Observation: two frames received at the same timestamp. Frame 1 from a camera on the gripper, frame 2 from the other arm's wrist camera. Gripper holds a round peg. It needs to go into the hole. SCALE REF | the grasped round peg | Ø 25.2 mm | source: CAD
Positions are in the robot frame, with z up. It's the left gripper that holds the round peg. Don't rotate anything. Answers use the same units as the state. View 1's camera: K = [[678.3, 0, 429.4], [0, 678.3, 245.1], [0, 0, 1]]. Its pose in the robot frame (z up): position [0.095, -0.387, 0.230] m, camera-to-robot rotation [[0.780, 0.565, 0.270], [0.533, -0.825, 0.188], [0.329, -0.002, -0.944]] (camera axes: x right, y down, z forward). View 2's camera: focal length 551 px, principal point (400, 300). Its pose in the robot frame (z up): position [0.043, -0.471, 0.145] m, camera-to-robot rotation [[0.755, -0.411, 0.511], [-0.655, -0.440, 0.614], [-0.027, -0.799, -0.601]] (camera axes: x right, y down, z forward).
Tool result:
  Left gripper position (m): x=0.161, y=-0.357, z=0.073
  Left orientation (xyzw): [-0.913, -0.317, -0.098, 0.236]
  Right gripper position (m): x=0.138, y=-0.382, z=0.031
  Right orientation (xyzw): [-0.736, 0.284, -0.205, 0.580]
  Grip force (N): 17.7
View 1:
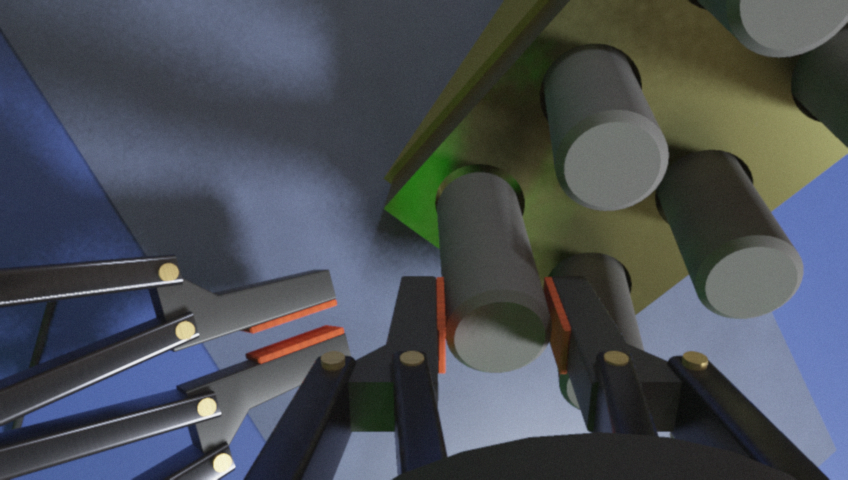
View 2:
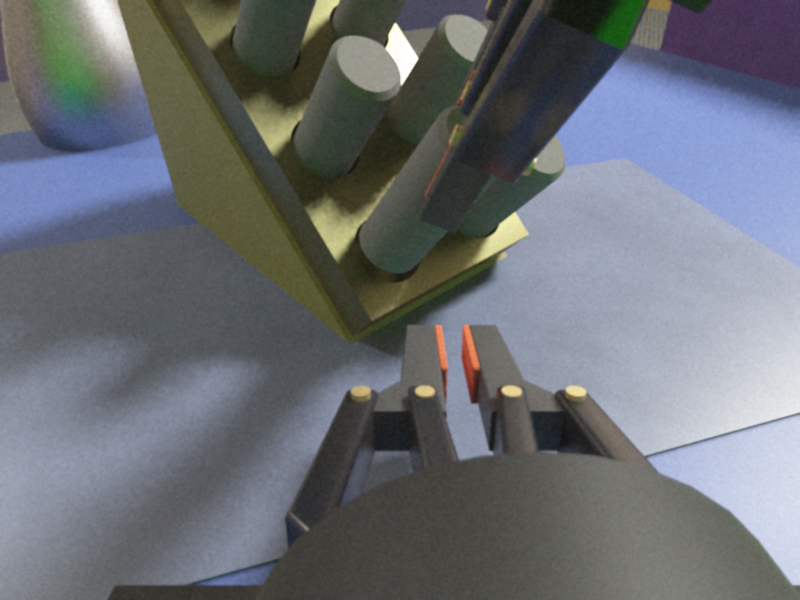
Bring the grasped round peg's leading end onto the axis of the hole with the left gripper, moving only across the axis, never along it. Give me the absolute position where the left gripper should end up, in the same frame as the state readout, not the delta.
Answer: x=0.162, y=-0.357, z=0.073
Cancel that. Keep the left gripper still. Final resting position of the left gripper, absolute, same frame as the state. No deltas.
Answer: x=0.161, y=-0.357, z=0.073
